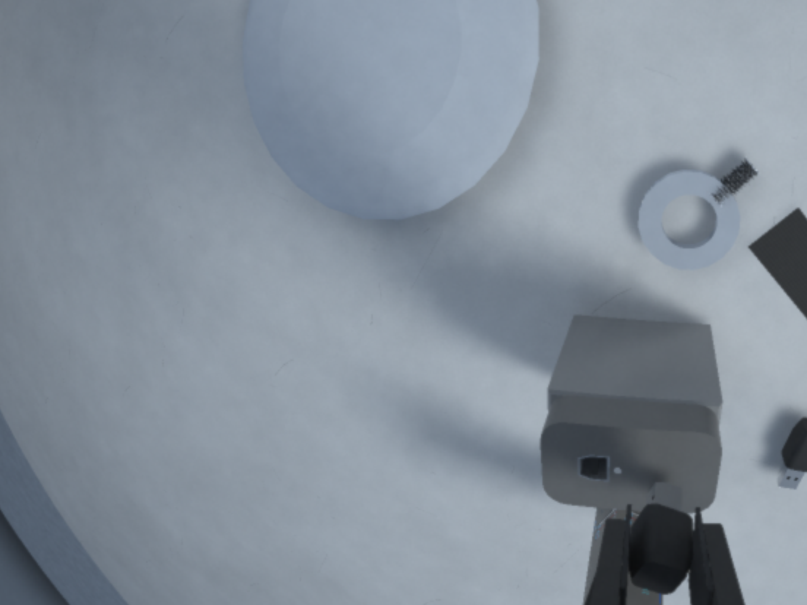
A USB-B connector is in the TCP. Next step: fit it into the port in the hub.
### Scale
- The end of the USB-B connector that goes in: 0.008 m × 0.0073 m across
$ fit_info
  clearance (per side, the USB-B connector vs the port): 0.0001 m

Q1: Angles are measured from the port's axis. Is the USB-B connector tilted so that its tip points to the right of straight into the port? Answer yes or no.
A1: yes

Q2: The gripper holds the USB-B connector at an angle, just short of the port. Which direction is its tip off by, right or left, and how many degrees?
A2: Right, 2 degrees

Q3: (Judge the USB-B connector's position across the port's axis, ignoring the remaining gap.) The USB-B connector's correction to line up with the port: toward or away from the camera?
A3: Toward

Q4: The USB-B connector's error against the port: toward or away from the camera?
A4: Away

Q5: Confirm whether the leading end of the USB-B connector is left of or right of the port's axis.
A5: Right

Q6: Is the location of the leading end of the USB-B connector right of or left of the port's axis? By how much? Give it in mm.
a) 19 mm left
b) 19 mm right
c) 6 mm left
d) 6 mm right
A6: b

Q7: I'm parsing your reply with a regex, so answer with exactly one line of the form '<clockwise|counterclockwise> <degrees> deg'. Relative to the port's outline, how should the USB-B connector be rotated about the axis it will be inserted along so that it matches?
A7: counterclockwise 22 deg

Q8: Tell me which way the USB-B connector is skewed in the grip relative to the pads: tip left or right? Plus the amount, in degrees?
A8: 2° right
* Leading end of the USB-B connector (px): [663, 492]
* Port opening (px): [593, 467]
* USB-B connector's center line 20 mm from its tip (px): [660, 545]
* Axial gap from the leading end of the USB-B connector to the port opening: 4 mm
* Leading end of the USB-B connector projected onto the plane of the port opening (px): [663, 484]
